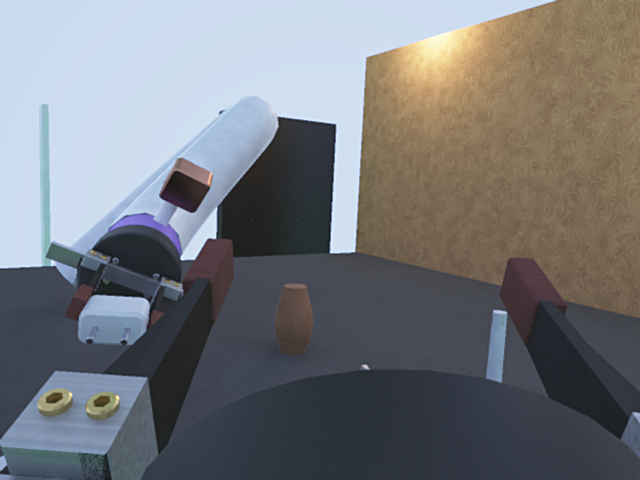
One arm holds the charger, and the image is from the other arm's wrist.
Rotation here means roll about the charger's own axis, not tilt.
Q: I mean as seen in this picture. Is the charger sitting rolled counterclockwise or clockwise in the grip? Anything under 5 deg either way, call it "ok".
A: Counterclockwise
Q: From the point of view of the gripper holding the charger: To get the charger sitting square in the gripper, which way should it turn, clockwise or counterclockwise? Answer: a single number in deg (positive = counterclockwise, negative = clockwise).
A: +18.3
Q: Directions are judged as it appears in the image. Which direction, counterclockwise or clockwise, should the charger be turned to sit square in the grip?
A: Clockwise
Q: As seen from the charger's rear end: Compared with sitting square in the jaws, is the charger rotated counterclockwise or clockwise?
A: Clockwise
